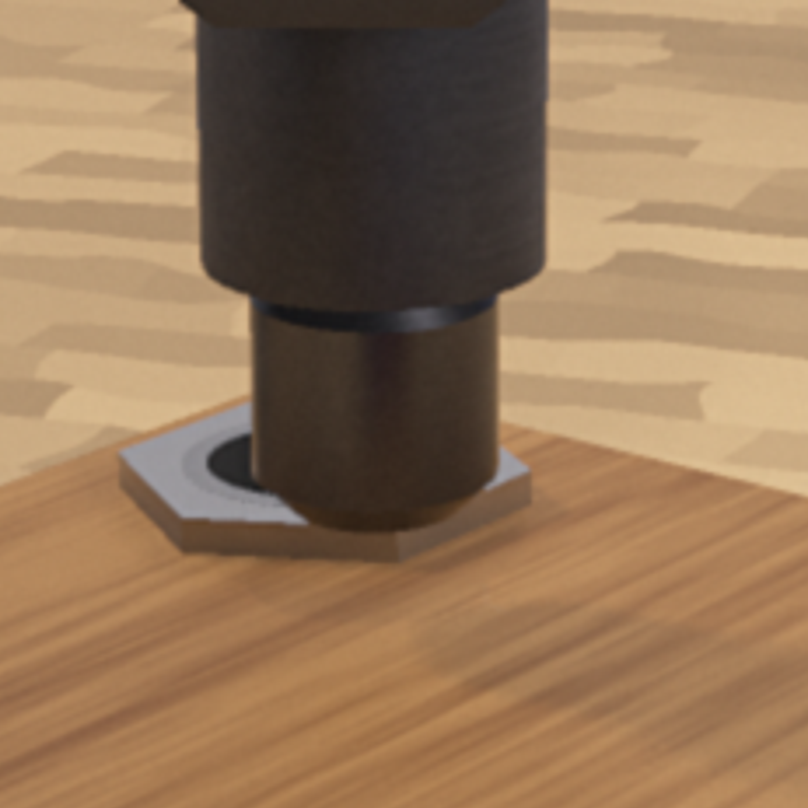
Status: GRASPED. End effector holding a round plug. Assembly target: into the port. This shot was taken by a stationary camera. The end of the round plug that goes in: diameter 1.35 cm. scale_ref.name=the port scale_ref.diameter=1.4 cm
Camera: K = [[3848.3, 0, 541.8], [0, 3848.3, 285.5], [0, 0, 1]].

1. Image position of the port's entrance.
(323, 460)
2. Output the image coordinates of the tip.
(376, 502)
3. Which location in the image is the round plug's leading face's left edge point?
(289, 503)
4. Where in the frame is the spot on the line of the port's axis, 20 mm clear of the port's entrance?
(318, 135)
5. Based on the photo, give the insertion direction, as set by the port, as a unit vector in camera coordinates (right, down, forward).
[0.00, 0.96, 0.28]
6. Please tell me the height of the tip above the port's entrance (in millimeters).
3.9
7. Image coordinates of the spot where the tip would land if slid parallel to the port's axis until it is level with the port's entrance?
(376, 569)
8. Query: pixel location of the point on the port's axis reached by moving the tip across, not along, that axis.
(322, 397)
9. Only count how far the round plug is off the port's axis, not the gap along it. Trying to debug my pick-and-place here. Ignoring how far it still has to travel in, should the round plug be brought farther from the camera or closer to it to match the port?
Farther
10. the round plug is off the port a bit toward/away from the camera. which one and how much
toward, 18.5 mm
